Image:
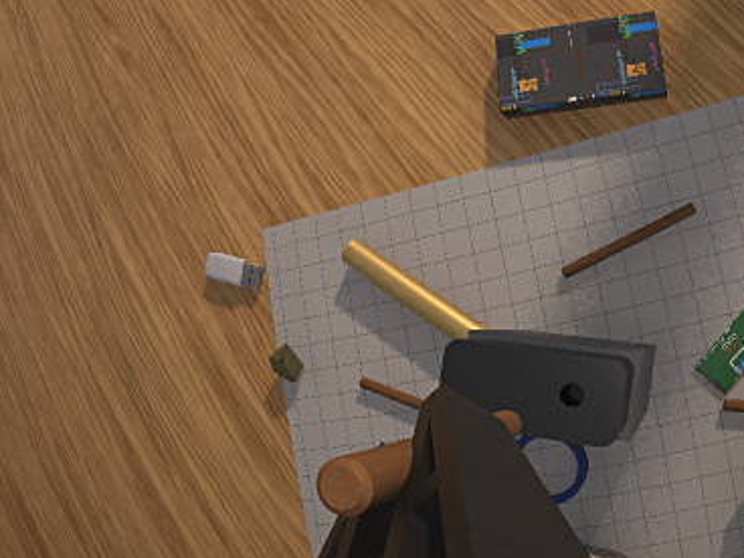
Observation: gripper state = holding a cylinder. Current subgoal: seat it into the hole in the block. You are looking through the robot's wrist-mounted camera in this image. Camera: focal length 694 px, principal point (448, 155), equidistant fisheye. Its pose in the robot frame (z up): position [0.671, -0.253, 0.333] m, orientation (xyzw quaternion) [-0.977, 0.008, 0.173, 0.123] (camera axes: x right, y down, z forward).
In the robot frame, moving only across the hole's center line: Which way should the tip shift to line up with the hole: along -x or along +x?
-x
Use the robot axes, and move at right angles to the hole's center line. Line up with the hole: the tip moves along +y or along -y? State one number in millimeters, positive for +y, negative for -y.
-2
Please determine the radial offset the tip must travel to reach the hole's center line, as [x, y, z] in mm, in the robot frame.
[-2.4, -2.3, 0.0]
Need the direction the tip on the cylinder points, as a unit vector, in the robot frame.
[-0.05, -0.04, -1.00]
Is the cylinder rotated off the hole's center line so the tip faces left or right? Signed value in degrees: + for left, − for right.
3
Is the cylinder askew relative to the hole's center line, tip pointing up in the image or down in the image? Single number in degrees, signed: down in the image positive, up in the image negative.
2
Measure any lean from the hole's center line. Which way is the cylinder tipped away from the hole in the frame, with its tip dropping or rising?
dropping
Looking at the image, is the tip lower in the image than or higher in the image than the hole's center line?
Higher
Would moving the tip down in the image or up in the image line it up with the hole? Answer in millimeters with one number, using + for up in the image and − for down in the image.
-2
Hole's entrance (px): (571, 395)
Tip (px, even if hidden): (506, 425)
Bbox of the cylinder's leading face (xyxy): [496, 414, 518, 435]
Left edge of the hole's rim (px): (559, 395)
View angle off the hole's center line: 11 deg
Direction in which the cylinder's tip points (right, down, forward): [0.29, 0.28, 0.91]
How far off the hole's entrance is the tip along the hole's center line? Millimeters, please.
Unclear when looking along the axis: roughly 78 to 101 mm. A side view would settle it.
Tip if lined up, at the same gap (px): (494, 436)
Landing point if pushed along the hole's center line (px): (579, 388)
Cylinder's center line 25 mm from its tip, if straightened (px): (464, 445)
